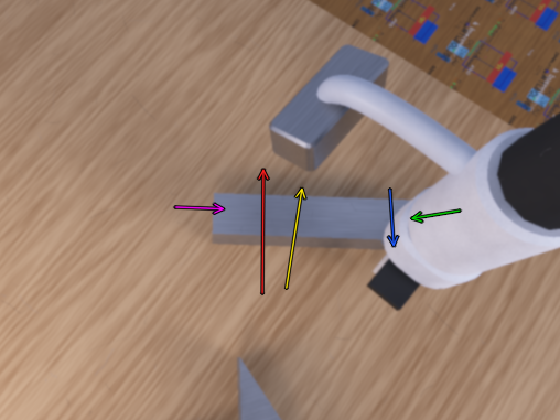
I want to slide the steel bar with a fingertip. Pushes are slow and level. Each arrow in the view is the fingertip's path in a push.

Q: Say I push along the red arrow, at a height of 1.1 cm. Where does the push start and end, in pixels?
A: From (262, 293) to (263, 170)

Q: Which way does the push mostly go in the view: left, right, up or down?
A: up

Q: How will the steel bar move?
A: It slides, and turns clockwise by about 40° (seen from above).
